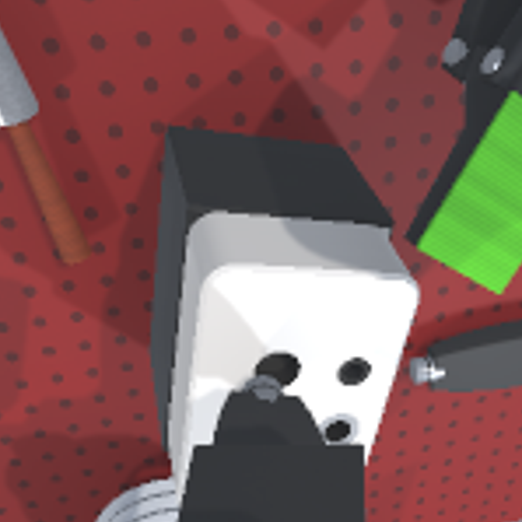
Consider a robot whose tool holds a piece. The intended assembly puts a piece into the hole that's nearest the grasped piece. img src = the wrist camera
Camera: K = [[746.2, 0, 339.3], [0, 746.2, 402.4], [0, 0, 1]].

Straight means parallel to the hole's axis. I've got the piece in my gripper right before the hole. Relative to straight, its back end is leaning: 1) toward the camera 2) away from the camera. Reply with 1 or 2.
1
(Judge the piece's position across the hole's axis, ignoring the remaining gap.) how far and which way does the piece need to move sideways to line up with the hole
3.9 mm right
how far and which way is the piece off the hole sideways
3.9 mm left
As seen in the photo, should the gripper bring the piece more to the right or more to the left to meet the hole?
It should bring it more to the right.
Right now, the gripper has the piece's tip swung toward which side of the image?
Right
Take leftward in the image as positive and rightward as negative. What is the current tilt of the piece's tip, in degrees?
-6°
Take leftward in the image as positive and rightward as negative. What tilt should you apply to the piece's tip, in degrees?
6°
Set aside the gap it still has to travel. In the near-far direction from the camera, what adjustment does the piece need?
Move it nearer the camera.
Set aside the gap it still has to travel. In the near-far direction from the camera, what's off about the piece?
It's too far from the camera.
